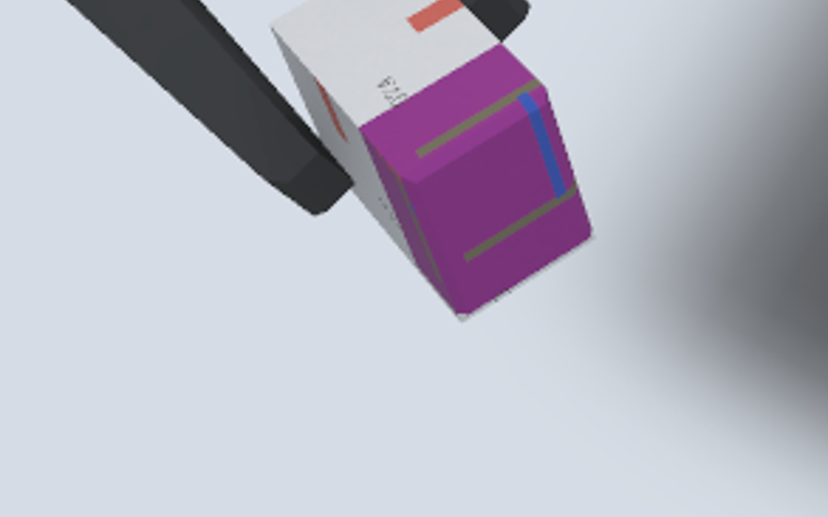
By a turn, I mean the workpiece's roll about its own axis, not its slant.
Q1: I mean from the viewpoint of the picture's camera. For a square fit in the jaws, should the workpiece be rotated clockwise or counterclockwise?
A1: Counterclockwise
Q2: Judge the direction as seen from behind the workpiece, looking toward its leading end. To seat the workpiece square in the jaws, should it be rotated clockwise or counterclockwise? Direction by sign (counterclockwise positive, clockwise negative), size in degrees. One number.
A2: -18
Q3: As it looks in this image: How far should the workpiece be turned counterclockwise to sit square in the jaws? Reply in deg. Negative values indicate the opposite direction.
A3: 18
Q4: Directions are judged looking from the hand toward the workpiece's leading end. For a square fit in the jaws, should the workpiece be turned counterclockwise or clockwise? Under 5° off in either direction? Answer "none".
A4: Clockwise
